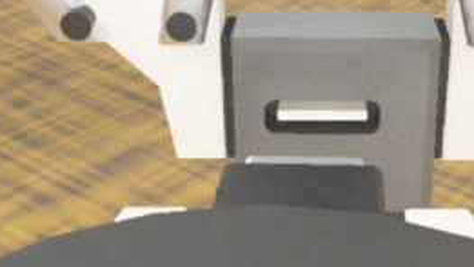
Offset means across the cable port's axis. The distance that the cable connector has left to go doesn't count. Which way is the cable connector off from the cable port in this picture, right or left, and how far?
Left, 2 mm
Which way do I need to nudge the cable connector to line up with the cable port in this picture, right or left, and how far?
Right, 2 mm
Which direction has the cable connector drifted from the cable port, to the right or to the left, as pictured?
It has drifted to the left.
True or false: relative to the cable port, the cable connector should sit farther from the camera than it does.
False
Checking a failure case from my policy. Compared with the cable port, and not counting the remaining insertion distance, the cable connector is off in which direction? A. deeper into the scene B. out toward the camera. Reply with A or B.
A
